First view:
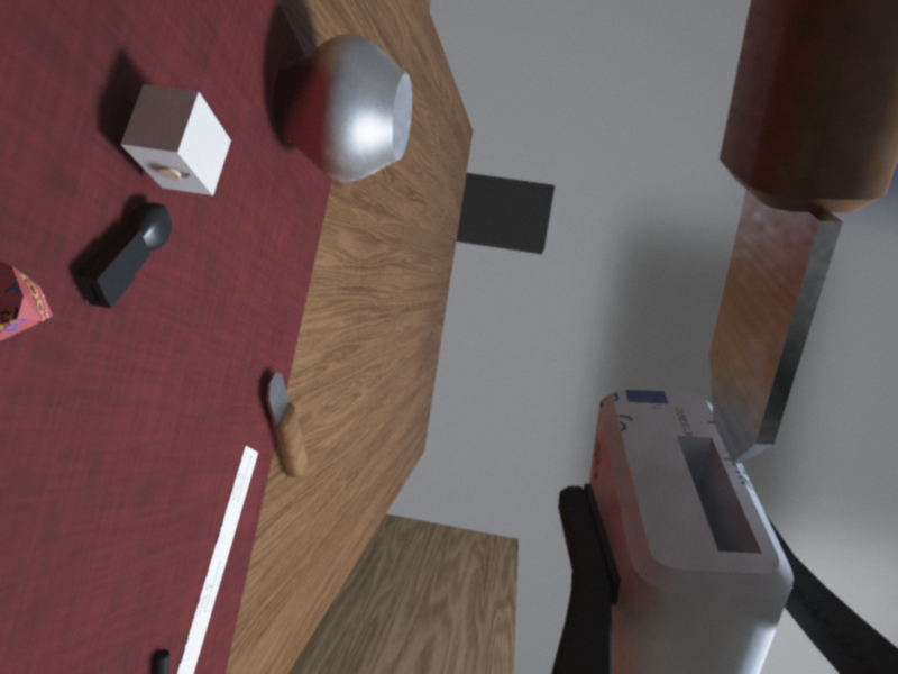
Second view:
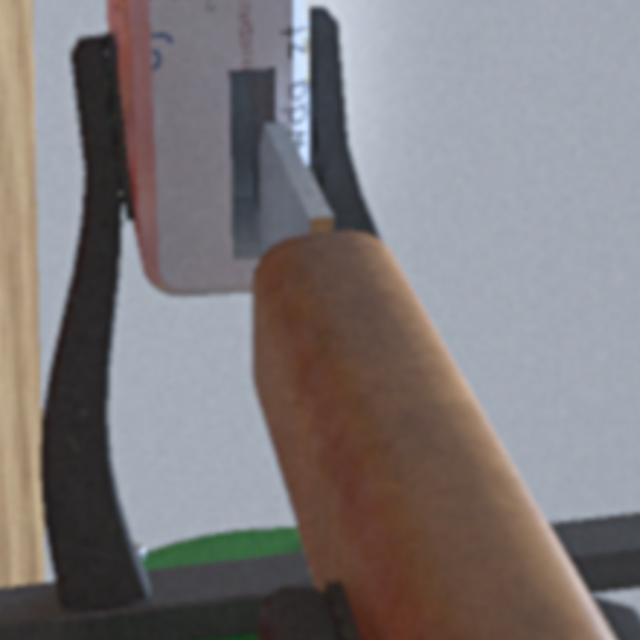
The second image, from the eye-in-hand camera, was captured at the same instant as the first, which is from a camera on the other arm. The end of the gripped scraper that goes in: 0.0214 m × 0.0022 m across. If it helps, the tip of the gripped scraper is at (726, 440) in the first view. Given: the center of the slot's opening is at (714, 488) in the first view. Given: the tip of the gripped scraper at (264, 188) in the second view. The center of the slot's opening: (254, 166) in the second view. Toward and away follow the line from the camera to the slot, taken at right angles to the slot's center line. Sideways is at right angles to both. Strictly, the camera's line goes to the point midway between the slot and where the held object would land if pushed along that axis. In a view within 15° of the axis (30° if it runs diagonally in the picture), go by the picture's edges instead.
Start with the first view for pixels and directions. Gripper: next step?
It's lined up and straight, so guide it straight in.
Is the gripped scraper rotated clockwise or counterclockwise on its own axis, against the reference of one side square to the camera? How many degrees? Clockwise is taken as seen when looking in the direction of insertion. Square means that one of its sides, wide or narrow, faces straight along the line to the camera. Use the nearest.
Counterclockwise, 24°
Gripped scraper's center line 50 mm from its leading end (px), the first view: (824, 65)
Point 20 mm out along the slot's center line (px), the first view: (744, 375)
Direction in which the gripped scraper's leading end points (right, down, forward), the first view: [0.00, 0.87, 0.50]
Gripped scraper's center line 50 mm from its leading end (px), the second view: (348, 382)
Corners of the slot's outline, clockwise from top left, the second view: (228, 70), (276, 67), (278, 258), (232, 261)
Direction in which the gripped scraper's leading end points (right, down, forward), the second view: [0.00, -0.36, 0.93]
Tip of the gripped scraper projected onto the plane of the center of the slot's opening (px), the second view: (254, 163)
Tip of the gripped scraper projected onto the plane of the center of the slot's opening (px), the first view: (714, 486)
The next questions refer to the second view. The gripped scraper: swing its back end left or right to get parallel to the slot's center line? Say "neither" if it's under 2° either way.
neither
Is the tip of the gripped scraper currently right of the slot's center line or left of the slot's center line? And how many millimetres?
Right, 0.1 mm
